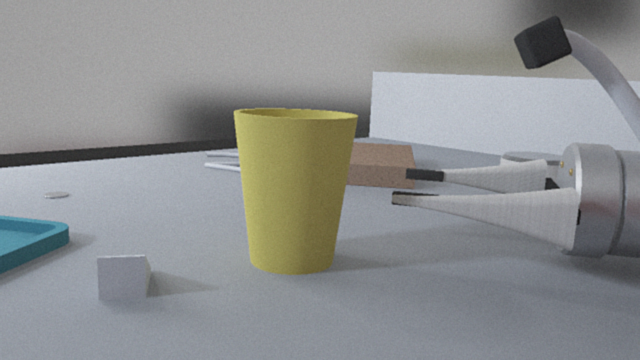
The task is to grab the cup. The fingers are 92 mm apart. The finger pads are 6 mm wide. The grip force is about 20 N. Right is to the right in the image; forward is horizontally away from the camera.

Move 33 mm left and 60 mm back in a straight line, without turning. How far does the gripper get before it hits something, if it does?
All the way
